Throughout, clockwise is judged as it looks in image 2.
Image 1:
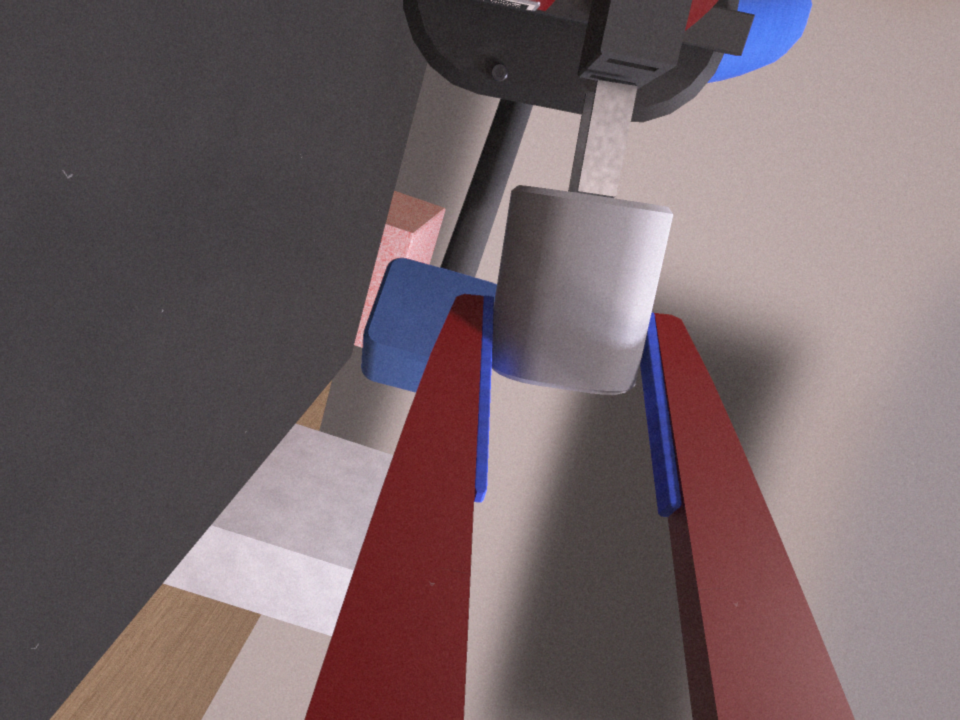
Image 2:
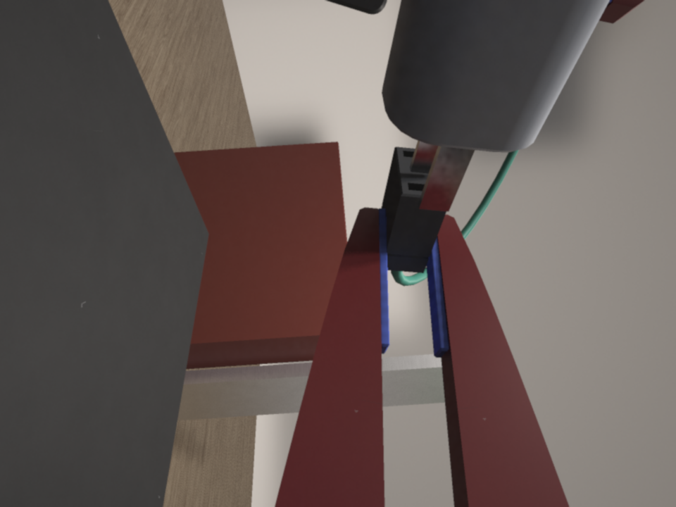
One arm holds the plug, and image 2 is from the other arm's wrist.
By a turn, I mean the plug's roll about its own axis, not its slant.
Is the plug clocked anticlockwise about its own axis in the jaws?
yes
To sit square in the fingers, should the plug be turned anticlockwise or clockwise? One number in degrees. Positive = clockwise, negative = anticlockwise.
4
